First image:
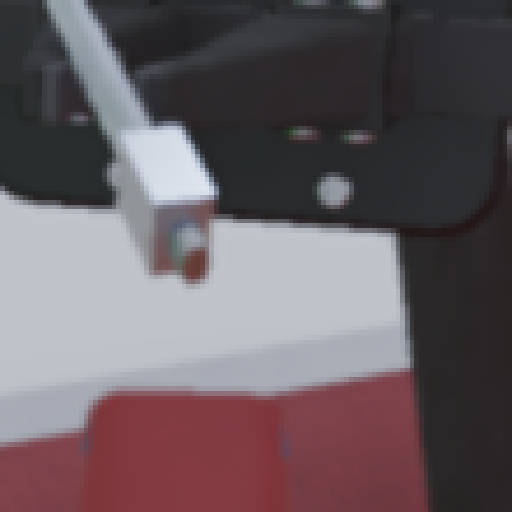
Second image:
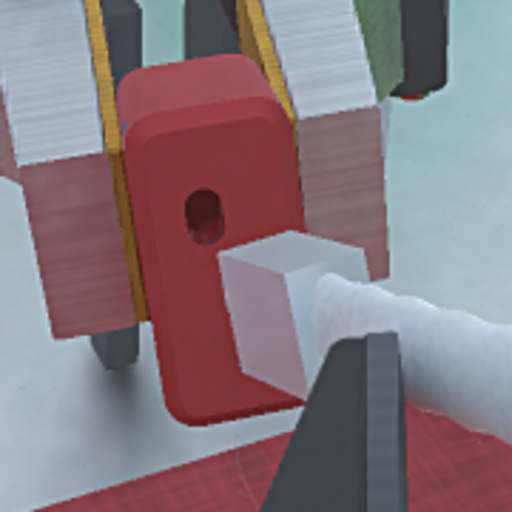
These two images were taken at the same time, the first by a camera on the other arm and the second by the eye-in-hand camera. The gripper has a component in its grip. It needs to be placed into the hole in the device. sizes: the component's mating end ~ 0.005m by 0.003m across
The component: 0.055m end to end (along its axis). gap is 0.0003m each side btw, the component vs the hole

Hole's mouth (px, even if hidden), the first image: [203, 481]
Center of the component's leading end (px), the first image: [196, 266]
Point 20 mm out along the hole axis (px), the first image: [203, 339]
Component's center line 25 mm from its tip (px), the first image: [126, 125]
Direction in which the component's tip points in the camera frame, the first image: [0.28, 0.58, -0.77]
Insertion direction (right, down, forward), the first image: [-0.03, 0.51, -0.86]
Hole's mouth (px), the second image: [205, 217]
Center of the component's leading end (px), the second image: [241, 292]
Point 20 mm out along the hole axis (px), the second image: [224, 281]
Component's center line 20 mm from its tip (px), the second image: [357, 332]
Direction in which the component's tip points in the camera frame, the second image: [-0.48, 0.00, 0.88]
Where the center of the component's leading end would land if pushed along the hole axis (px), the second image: [209, 195]
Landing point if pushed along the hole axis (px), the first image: [194, 461]
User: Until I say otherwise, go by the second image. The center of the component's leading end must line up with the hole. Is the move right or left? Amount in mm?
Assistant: 1.0 mm left
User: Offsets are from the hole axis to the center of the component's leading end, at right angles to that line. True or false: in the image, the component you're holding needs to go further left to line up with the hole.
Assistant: True
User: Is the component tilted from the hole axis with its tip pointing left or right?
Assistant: Left
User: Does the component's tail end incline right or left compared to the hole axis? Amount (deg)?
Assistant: 19° right
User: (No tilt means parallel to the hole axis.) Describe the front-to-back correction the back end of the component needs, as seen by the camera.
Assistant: Leaning away from the camera
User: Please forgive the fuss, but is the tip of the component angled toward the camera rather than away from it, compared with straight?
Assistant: No
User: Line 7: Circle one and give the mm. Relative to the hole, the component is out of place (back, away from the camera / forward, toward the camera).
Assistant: Forward, toward the camera, 1.9 mm
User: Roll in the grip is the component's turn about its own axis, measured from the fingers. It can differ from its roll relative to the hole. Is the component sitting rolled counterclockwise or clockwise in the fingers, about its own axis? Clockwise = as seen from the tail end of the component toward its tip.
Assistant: Counterclockwise
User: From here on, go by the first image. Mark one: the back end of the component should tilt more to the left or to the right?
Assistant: right
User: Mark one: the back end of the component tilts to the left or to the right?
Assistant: left
